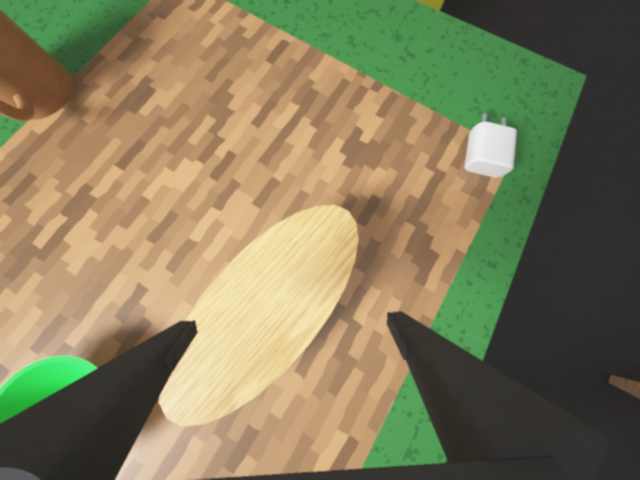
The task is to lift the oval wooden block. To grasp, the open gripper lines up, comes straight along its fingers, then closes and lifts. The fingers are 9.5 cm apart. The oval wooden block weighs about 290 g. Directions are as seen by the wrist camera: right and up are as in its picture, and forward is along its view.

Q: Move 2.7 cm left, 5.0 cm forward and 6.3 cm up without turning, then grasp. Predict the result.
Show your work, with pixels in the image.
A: Open fingertips: (193, 210) and (329, 206)
Their height above the table: 5.6 cm
Way in: clear.
Between the pads: nothing. They close 1.4 cm short of it.
Answer: The fingers miss it, and close on air.
